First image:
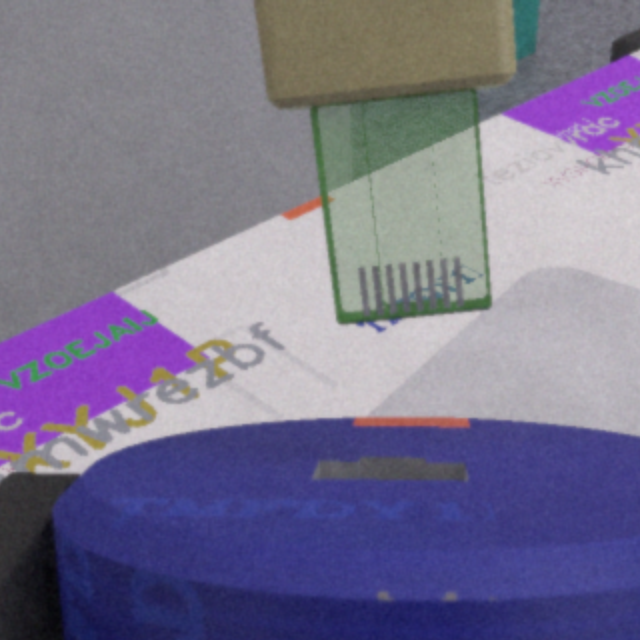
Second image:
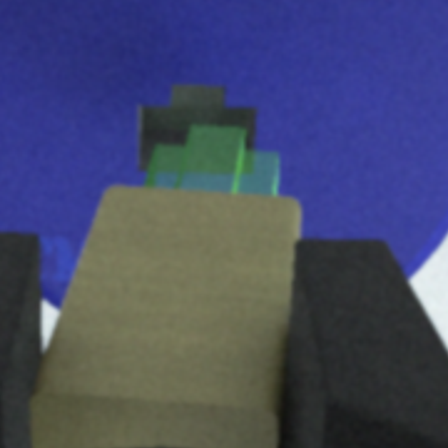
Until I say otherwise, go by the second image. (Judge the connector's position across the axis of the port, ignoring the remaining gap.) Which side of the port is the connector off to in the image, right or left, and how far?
Right, 2 mm
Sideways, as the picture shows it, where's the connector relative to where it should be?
Too far right
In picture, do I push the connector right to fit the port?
No
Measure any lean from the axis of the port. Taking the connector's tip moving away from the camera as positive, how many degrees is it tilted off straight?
-5°
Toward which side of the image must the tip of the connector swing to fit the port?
Left
